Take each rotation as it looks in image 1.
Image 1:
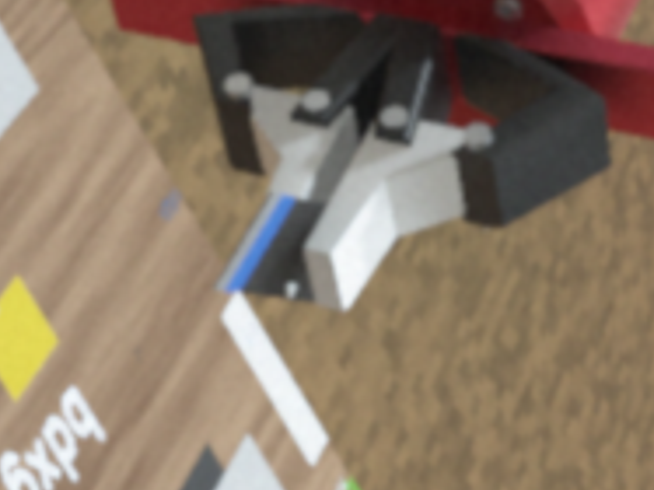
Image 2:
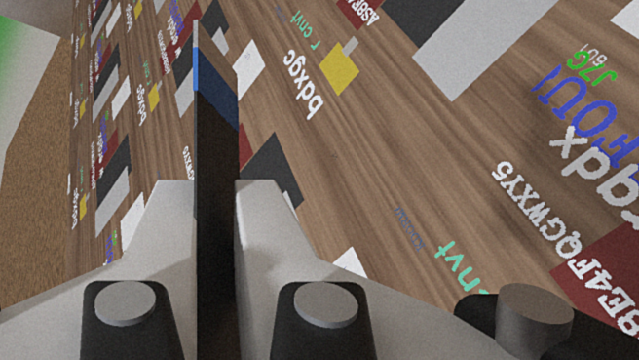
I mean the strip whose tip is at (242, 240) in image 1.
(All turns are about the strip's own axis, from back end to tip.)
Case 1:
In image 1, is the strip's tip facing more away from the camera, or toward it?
toward

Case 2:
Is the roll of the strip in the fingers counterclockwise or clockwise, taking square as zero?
clockwise
